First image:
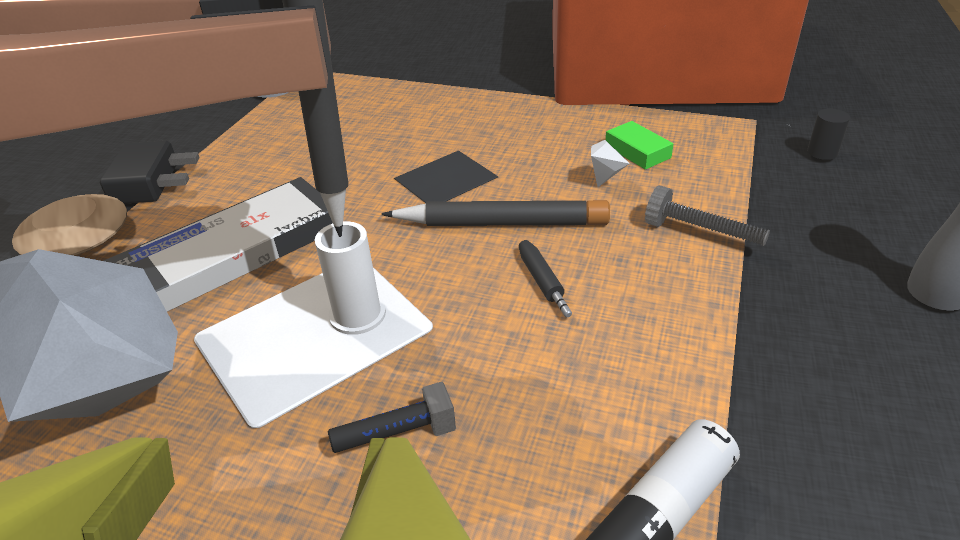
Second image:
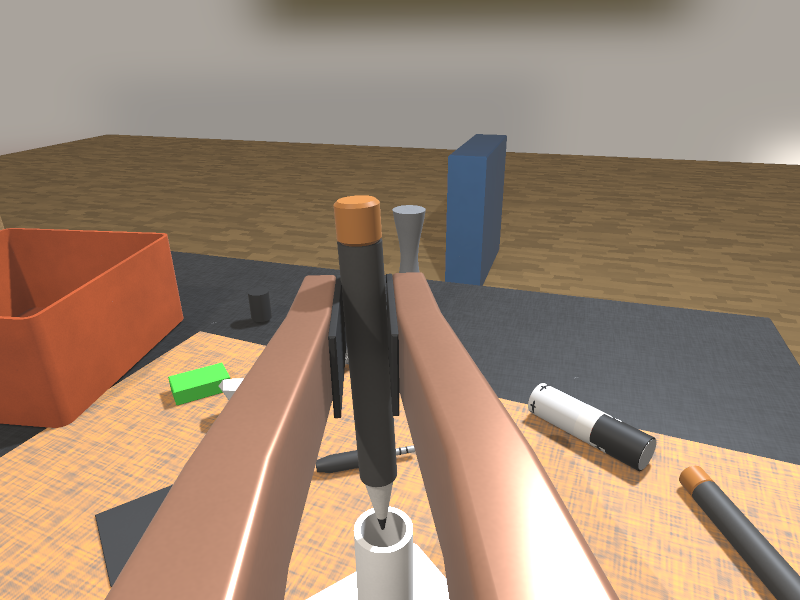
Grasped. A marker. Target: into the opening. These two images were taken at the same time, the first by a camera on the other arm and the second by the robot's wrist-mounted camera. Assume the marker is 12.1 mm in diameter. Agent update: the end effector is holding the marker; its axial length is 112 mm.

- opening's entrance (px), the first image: (340, 236)
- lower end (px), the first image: (340, 236)
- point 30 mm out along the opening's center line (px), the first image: (326, 170)
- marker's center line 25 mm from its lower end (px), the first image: (331, 180)
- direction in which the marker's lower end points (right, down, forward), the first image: [0.01, 0.79, 0.61]
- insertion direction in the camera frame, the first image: [0.05, 0.76, 0.64]
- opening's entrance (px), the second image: (383, 528)
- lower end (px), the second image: (382, 528)
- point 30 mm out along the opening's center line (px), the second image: (381, 458)
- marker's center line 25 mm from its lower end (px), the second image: (378, 468)
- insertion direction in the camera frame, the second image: [0.01, 0.91, 0.42]
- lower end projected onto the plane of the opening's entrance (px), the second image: (382, 528)
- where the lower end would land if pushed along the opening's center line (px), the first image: (340, 236)
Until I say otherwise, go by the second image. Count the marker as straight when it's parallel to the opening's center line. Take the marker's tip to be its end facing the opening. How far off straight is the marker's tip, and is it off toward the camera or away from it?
2°, toward the camera
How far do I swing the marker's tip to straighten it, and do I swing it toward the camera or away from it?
2°, away from the camera
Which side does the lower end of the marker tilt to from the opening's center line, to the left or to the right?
right
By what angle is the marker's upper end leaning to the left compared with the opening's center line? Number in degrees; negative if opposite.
2
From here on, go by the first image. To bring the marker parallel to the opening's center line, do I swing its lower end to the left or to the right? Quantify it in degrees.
right, 3°
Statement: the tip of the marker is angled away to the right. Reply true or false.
false
